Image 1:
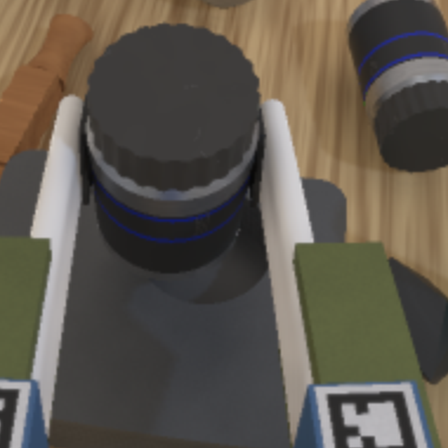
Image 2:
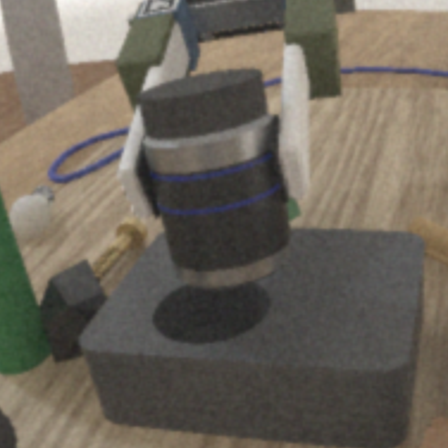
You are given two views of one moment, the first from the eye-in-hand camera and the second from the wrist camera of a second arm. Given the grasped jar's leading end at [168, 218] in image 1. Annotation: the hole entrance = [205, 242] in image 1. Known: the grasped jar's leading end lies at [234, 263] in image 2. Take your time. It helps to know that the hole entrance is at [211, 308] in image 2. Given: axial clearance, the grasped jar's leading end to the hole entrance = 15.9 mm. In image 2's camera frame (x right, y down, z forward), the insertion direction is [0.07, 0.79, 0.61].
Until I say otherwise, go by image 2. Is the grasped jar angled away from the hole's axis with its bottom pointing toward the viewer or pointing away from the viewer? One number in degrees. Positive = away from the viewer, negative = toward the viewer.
-5
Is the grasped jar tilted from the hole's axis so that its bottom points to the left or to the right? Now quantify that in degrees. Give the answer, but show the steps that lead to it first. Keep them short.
Bottom at [234, 263]
50 mm back along its center line: [205, 113]
If it were straight, that would be at [213, 115]
The difference has a component of 8.1 px to the left
At about 3.43 px/mm, that's 8.1 / 3.43 = 2.4 mm
Its top leans asin(2.4 / 50) = 3° that way, so its bottom points to the right
Answer: Right, 3 degrees
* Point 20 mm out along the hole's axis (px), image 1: [204, 205]
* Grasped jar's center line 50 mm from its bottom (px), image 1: [172, 114]
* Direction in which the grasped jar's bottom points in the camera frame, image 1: [-0.01, 0.56, 0.83]
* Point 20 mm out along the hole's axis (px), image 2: [201, 256]
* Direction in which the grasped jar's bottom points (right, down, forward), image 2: [0.13, 0.83, 0.54]
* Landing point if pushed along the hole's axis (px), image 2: [241, 304]
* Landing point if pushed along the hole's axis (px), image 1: [171, 247]
